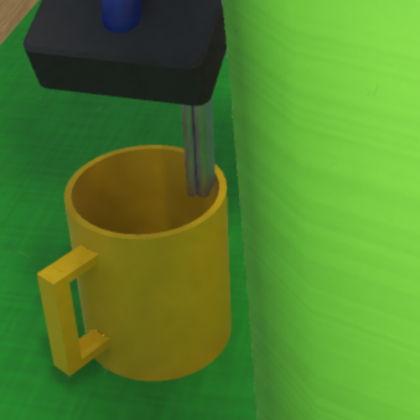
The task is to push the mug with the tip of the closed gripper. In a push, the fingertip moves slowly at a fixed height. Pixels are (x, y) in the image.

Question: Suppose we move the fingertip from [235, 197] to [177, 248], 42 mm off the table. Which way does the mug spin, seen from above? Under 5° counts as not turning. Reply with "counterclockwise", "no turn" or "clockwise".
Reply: no turn
